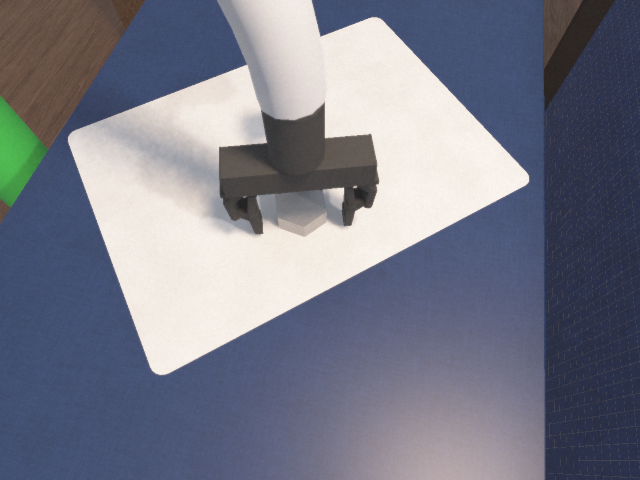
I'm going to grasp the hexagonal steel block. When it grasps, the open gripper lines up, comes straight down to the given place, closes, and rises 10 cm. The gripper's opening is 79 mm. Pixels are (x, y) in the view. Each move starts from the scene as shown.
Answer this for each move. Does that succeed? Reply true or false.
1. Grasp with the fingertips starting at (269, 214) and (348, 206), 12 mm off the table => true
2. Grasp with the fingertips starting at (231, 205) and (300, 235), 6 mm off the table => false
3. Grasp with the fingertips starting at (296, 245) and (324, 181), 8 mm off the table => true
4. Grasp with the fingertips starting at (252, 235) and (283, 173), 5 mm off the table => false
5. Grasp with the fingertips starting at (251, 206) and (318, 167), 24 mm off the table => false
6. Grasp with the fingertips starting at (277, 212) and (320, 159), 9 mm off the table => false
